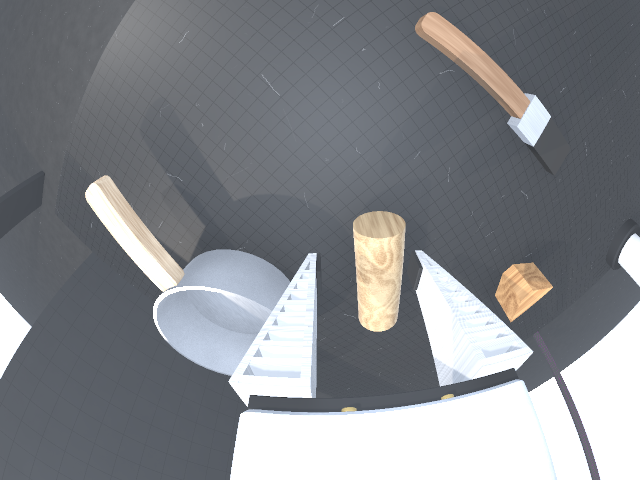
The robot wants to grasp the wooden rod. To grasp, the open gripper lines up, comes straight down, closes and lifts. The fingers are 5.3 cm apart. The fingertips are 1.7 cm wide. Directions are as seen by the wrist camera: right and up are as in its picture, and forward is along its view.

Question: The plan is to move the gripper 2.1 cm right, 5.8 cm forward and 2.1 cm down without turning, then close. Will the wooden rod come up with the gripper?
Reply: Yes
